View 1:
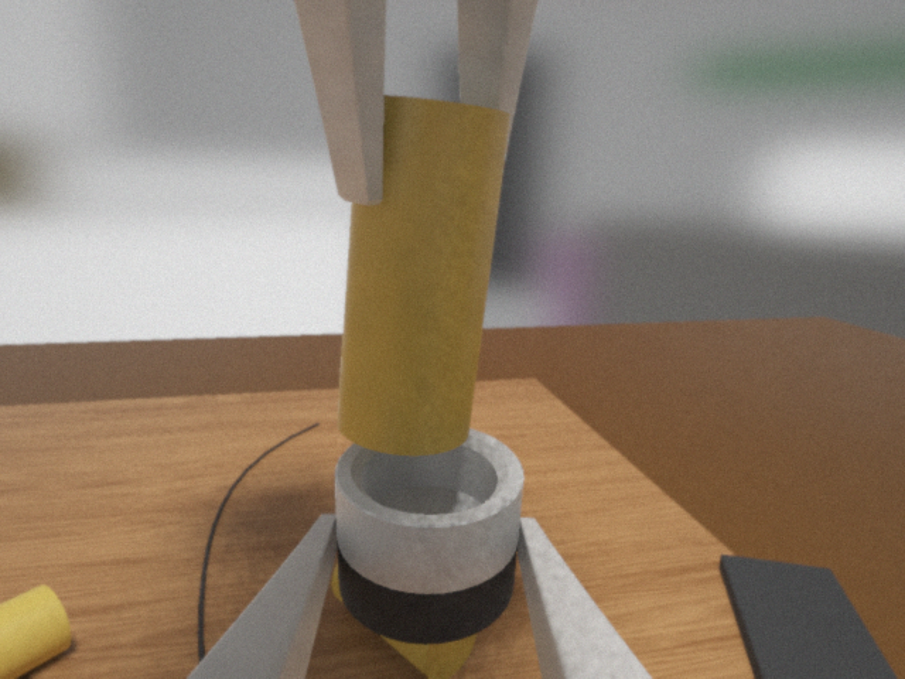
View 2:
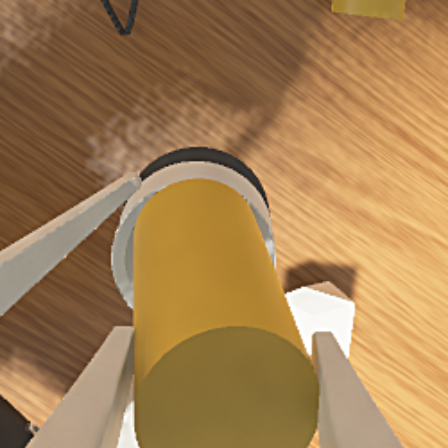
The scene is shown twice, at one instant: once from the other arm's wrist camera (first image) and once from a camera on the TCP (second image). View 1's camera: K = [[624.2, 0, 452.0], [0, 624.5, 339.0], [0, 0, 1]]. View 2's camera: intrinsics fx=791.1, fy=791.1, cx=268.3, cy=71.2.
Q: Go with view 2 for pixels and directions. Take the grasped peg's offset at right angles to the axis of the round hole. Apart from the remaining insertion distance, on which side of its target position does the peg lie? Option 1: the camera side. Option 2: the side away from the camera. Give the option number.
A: 1
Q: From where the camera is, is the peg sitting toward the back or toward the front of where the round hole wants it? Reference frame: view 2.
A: front
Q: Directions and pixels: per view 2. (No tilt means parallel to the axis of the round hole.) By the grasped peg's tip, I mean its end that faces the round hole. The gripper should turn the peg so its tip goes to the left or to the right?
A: So the tip goes to the right.
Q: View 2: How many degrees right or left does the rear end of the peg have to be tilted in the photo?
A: 6° left.
